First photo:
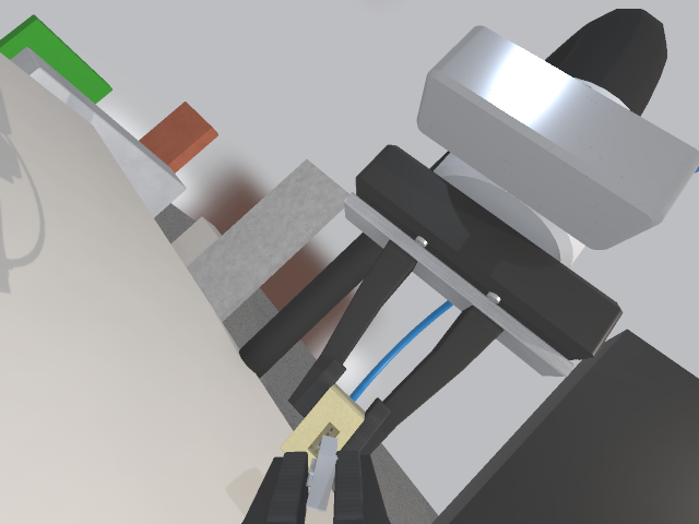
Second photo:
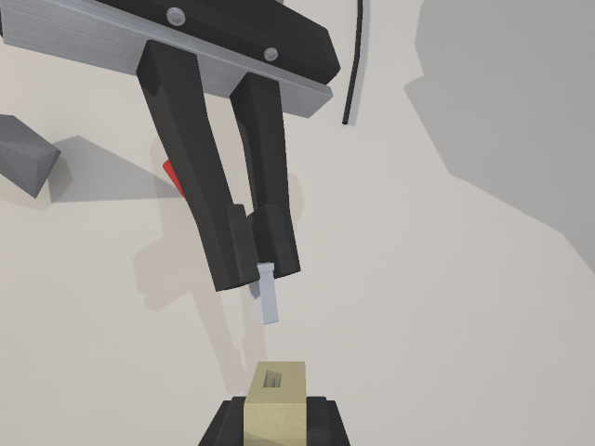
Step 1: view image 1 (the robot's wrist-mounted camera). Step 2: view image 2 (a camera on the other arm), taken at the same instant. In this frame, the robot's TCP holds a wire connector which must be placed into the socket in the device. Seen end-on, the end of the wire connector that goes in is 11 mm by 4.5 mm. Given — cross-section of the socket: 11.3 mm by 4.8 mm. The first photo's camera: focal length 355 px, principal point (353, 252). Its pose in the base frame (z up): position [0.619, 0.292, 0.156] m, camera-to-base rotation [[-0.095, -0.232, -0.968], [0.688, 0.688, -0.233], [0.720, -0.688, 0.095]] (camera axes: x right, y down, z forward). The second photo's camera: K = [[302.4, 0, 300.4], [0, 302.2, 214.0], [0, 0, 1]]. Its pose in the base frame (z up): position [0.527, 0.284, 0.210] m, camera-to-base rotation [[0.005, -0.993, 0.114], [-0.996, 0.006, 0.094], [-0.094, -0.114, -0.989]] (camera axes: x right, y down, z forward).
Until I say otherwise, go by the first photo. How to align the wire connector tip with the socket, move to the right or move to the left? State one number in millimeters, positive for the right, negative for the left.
-3.0
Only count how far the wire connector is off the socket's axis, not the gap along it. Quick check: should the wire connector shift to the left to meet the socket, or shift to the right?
It should shift to the left.
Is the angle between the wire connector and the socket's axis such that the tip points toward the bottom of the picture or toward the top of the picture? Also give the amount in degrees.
up, 6.1°
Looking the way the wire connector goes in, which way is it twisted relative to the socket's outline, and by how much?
Counterclockwise, 27.2°
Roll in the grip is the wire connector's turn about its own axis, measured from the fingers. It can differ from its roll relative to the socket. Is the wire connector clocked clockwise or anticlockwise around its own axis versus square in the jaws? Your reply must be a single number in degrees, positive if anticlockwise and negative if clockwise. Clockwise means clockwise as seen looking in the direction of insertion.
-14.6
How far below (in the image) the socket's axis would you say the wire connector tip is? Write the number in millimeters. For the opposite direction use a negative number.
0.2
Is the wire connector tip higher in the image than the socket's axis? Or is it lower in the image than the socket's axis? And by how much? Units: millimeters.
lower, 0.2 mm
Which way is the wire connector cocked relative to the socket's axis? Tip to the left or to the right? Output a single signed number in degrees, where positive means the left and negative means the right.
4.5
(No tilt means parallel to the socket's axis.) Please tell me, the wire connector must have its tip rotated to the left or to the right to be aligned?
To the right.
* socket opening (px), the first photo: (323, 440)
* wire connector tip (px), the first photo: (325, 456)
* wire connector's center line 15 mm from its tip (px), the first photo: (322, 480)
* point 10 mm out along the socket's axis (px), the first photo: (319, 448)
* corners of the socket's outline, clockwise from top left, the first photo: (329, 421), (340, 432), (317, 459), (307, 449)
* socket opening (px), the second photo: (273, 377)
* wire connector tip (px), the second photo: (264, 320)
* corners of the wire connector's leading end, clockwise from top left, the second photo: (251, 318), (265, 315), (278, 321), (263, 325)
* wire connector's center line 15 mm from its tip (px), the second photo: (258, 269)
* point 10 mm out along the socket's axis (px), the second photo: (273, 343)
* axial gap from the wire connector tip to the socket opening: 17.3 mm
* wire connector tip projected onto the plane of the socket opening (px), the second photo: (264, 380)
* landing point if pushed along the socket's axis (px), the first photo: (332, 441)
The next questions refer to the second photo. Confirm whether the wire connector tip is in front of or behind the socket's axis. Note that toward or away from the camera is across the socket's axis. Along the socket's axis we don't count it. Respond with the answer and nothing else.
in front
